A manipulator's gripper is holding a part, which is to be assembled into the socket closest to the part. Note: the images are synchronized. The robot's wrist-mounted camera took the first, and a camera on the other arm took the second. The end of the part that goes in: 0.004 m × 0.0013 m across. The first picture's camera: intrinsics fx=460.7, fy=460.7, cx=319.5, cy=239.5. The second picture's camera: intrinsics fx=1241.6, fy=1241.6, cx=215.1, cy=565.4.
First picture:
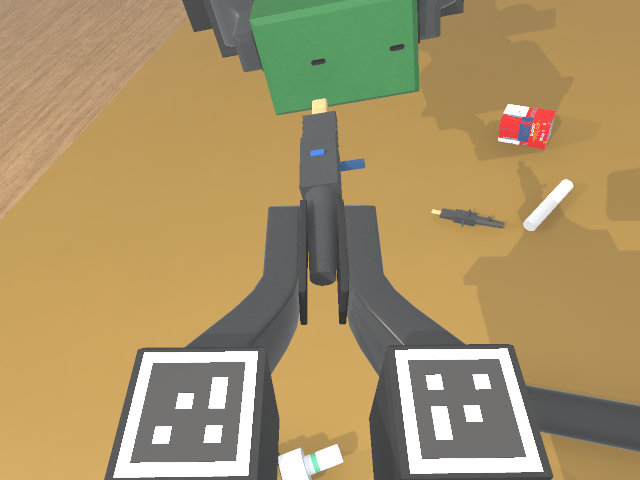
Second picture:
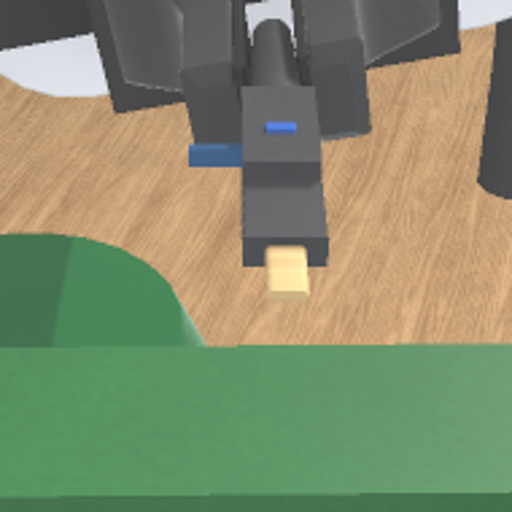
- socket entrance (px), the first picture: [318, 62]
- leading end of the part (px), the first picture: [319, 101]
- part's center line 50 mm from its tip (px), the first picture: [322, 254]
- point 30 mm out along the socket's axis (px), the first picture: [319, 117]
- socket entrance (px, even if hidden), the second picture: [301, 470]
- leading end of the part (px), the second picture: [288, 296]
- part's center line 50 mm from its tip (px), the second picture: [273, 56]
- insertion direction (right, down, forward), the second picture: [0.01, 0.78, -0.63]
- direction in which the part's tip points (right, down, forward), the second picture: [0.00, 0.73, -0.69]
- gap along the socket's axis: 22.3 mm
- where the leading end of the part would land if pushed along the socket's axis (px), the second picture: [300, 470]
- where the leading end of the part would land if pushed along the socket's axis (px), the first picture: [318, 62]
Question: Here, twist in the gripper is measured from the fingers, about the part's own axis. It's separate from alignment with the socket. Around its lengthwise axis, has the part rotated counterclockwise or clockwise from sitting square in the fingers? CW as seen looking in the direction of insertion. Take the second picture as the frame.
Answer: counterclockwise
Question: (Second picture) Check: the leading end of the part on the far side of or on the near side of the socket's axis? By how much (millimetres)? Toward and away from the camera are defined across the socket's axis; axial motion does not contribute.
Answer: 0.0 mm
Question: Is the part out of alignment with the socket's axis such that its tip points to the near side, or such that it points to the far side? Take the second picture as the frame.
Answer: near side
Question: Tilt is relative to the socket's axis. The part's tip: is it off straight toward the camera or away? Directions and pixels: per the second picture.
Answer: Toward, by 4°.
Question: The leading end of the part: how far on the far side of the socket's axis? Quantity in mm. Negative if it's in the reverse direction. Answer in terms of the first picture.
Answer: 0.0
